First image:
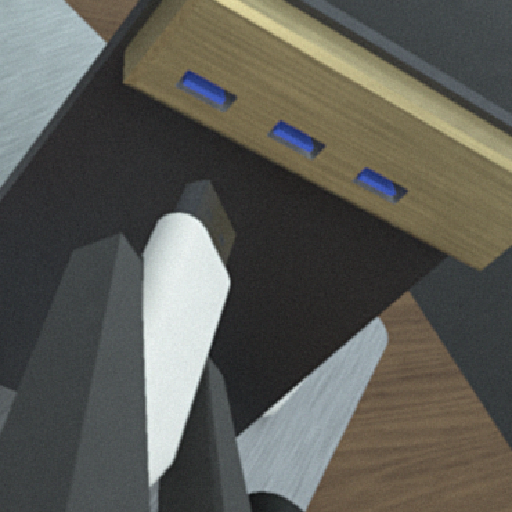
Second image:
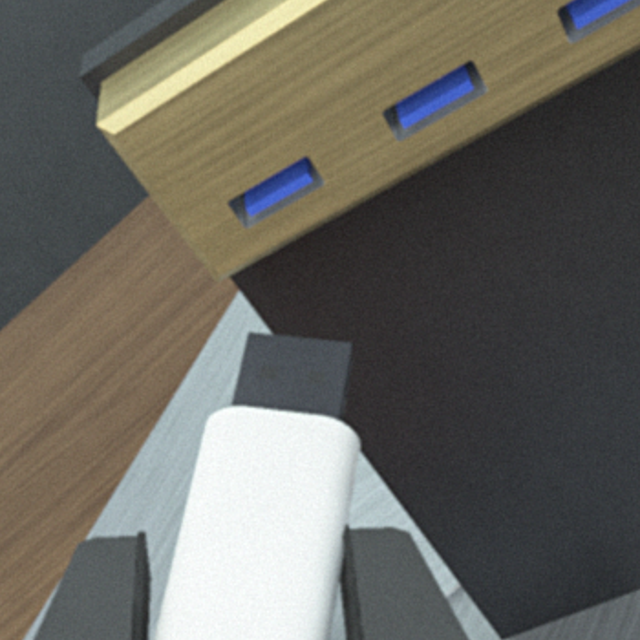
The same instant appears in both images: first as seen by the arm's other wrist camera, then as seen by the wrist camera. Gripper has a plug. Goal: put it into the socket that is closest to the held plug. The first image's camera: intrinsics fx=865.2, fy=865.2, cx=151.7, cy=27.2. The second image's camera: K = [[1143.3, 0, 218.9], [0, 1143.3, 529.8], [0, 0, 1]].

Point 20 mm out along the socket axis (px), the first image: (212, 155)
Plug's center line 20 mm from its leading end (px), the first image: (180, 288)
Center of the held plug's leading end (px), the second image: (300, 348)
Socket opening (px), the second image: (275, 193)
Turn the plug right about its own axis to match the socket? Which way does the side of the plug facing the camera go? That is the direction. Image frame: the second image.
No
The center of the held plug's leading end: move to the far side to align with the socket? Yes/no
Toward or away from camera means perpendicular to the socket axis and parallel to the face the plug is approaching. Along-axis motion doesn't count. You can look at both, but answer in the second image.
No
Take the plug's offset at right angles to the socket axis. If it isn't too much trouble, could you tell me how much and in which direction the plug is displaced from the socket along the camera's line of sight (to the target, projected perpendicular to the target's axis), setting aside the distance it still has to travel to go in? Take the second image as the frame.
1.5 mm away from the camera
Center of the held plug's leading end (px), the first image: (211, 209)
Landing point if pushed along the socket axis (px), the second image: (285, 202)
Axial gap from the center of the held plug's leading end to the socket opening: 3.21 cm
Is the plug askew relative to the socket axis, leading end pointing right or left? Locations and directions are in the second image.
Right
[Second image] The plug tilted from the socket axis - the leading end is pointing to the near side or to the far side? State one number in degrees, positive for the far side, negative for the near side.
-12
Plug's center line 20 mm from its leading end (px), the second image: (271, 494)
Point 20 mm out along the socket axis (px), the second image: (283, 278)
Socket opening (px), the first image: (206, 91)
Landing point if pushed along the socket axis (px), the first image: (202, 98)
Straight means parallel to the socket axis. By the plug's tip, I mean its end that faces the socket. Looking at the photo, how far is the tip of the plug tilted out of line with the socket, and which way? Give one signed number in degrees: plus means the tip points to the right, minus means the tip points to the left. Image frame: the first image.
16°
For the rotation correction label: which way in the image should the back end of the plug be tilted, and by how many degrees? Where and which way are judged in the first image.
Right, 16°
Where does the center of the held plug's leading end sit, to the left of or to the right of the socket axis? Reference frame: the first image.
Left
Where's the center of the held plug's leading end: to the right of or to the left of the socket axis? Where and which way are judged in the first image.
Left
